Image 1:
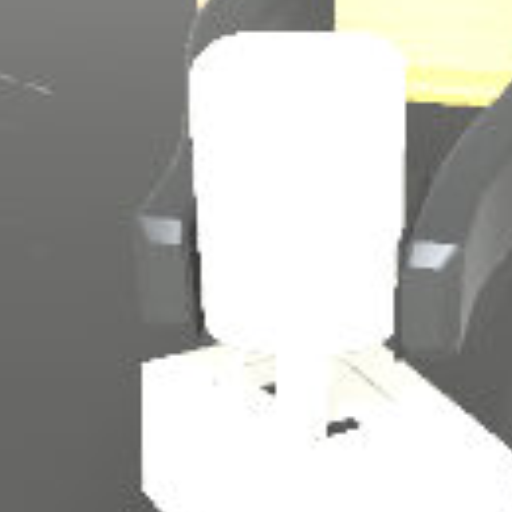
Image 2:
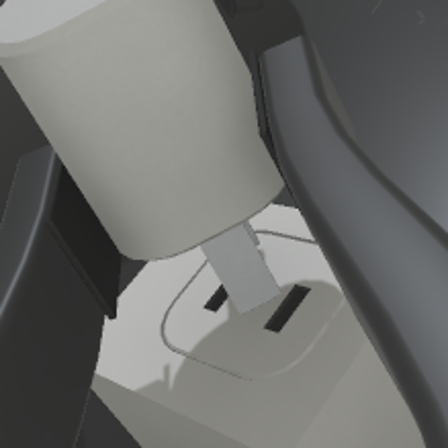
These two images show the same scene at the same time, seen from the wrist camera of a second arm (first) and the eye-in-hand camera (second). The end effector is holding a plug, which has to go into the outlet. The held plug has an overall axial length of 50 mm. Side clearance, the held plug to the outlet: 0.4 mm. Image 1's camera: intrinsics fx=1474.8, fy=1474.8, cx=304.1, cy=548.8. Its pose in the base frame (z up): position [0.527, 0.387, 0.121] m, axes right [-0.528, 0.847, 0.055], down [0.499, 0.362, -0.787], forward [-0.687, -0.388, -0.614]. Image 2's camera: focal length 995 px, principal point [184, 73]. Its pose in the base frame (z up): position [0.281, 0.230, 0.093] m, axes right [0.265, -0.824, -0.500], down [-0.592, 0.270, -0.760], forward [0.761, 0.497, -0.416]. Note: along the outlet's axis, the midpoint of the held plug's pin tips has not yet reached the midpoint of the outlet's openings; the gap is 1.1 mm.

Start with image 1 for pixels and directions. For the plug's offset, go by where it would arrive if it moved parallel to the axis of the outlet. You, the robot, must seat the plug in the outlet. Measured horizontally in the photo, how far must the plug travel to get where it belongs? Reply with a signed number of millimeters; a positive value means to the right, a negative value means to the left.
+0.8 mm

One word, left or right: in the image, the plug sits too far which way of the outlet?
left

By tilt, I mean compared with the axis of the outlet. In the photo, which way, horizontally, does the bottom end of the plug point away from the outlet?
Right

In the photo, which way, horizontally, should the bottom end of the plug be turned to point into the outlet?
Left

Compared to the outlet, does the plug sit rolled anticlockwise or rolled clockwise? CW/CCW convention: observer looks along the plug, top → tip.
Clockwise

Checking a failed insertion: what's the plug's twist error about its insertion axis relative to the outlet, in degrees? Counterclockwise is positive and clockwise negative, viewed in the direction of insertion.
-34.4°

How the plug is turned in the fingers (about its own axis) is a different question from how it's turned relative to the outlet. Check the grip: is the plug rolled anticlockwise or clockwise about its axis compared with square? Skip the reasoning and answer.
Anticlockwise

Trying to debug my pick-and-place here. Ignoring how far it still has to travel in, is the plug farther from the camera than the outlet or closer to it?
Closer
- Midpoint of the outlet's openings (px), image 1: [311, 406]
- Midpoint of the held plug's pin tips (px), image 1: [305, 411]
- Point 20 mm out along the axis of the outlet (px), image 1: [320, 281]
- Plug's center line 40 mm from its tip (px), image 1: [299, 141]
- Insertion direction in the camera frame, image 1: [-0.05, 0.79, 0.61]
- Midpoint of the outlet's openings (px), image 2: [255, 298]
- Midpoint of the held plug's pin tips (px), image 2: [250, 276]
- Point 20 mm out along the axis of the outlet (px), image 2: [183, 196]
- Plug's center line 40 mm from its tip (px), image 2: [118, 47]
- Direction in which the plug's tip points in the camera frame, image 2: [0.44, 0.80, 0.41]
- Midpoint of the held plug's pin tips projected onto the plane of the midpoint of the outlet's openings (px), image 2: [254, 282]
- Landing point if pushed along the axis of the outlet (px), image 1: [305, 418]
